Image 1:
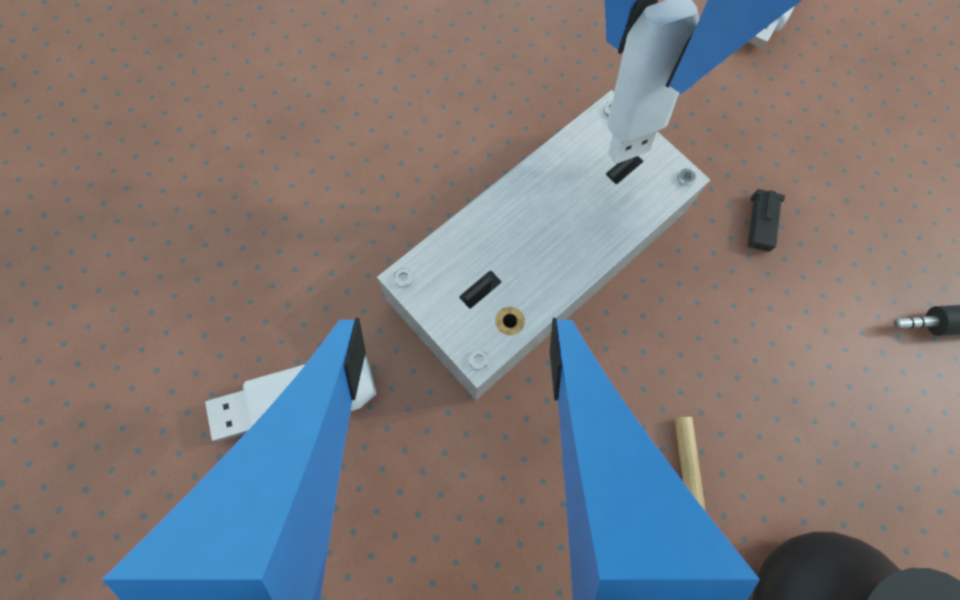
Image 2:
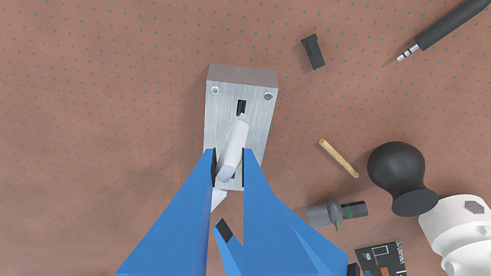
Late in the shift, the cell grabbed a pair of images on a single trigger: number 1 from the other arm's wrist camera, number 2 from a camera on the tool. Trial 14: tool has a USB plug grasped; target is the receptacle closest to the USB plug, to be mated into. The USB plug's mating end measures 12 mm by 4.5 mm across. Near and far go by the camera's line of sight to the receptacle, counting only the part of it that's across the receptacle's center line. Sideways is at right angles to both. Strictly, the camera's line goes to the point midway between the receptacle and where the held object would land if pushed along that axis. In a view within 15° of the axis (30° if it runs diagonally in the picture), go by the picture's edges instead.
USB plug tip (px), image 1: [628, 152]
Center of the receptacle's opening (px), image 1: [624, 167]
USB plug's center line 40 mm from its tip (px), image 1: [661, 41]
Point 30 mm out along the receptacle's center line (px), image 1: [651, 110]
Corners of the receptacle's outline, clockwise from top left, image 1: [604, 173], [632, 150], [644, 161], [616, 185]
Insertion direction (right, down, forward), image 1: [-0.04, 0.30, 0.95]
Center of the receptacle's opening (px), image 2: [241, 108]
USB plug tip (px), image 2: [240, 121]
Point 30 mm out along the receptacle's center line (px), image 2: [240, 139]
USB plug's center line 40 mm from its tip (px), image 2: [228, 162]
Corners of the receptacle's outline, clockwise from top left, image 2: [238, 99], [246, 100], [243, 116], [235, 116]
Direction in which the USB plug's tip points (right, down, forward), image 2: [0.13, -0.58, 0.81]
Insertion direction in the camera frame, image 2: [0.00, -0.65, 0.76]
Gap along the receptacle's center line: 11 mm
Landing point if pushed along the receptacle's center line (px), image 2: [240, 110]
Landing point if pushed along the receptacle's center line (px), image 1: [620, 171]

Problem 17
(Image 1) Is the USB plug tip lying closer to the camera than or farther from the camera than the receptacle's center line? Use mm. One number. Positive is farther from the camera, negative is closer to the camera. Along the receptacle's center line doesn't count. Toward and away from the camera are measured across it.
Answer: -2

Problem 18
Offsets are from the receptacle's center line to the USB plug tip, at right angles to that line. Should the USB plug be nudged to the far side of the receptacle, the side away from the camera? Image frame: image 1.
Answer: Yes

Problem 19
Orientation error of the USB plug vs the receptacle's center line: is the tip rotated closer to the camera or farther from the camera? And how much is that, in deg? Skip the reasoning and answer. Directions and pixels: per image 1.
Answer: Closer, 7 degrees

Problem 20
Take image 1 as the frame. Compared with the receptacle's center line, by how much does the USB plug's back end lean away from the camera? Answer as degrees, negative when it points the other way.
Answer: 7

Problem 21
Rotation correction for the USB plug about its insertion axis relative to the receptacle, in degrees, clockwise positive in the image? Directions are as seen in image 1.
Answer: -19

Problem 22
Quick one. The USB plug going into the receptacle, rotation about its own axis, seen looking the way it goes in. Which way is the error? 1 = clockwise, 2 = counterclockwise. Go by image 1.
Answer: 1

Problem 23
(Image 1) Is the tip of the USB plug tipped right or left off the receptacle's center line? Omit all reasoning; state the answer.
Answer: Right

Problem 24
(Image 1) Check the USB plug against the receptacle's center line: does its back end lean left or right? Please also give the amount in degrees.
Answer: Left, 6 degrees

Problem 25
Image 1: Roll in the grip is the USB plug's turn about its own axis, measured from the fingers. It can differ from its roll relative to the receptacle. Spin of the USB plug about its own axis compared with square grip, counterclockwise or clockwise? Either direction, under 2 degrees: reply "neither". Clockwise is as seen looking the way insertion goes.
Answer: Clockwise

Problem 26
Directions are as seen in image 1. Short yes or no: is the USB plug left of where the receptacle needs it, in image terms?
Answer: Yes

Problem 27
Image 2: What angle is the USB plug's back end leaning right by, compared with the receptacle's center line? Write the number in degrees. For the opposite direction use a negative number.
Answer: -8
